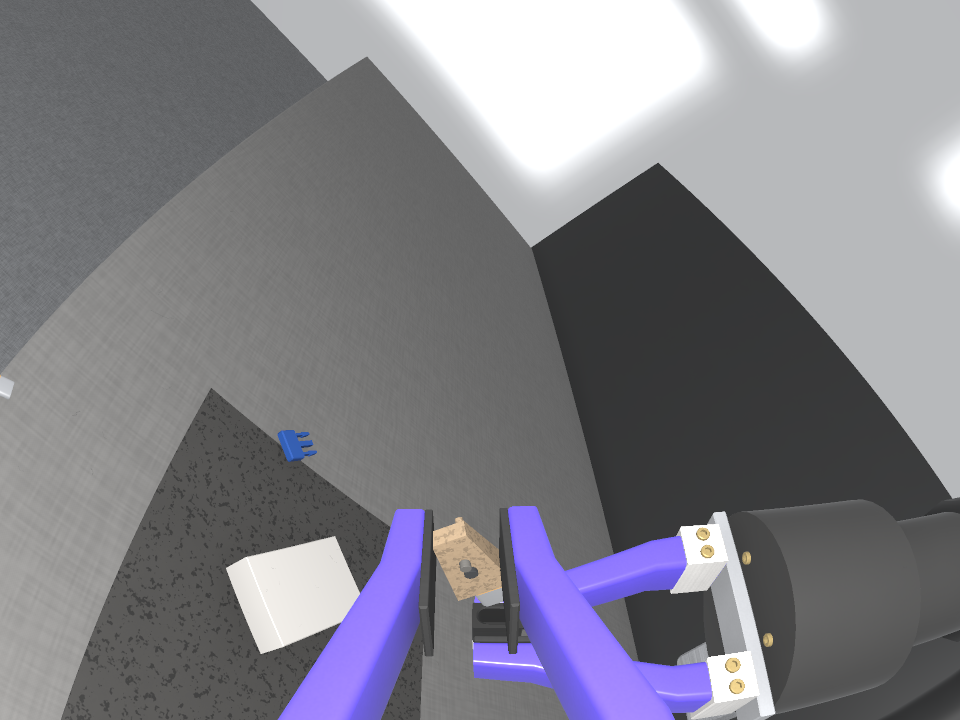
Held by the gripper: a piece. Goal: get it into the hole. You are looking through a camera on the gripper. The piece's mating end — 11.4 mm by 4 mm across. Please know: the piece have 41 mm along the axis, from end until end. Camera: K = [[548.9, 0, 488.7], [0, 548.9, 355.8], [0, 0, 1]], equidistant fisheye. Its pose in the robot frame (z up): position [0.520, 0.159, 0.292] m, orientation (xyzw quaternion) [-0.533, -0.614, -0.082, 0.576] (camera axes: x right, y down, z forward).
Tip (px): (498, 597)
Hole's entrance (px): (497, 615)
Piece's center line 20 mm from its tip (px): (476, 569)
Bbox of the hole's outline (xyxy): [478, 607, 516, 622]
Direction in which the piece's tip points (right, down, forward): [0.34, 0.74, 0.59]
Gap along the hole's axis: 10 mm
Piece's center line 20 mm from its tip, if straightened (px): (500, 569)
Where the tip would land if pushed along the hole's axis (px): (497, 609)
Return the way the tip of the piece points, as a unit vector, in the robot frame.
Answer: [0.27, 0.92, -0.30]
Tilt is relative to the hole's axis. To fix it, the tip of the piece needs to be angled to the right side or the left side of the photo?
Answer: It needs to be angled to the left side.
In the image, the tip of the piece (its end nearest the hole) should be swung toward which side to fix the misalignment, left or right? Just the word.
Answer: left
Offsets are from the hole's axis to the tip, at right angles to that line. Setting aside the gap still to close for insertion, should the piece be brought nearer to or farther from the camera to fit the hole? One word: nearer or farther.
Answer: nearer
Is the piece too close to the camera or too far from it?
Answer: Too far
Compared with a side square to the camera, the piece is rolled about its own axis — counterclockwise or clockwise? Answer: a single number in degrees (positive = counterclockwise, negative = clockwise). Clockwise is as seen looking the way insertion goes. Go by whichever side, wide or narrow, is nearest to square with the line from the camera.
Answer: -23
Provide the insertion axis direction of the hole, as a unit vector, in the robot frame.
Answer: [0.16, 0.77, -0.61]
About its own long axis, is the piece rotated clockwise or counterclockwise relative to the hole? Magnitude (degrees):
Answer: 11° counterclockwise
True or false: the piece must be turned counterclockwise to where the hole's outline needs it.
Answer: False
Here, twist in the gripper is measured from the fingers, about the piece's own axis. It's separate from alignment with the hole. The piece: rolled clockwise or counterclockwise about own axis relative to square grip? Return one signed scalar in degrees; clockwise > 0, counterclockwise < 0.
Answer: -7
